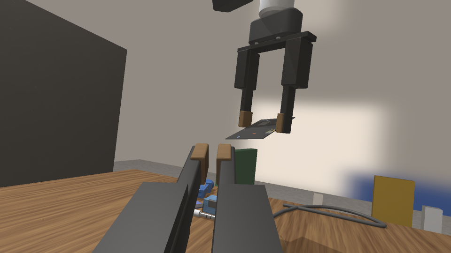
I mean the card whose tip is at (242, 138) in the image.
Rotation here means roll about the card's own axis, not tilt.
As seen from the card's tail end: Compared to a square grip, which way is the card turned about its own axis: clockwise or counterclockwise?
clockwise
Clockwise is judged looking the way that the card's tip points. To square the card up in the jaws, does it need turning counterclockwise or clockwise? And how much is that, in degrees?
counterclockwise, 6°
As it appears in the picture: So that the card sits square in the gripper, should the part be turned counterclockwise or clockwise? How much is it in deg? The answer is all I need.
clockwise, 6°
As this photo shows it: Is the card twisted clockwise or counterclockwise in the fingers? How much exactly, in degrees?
counterclockwise, 6°
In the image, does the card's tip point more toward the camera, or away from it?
toward
